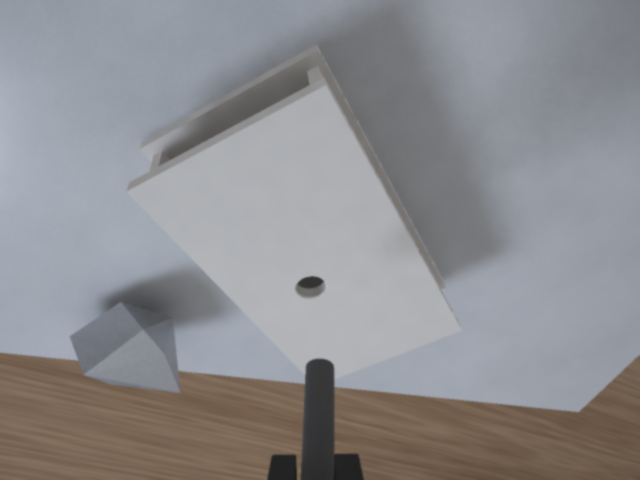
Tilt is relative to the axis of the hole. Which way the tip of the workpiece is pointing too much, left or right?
It points too much to the right.

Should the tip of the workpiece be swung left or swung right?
It should be swung left.
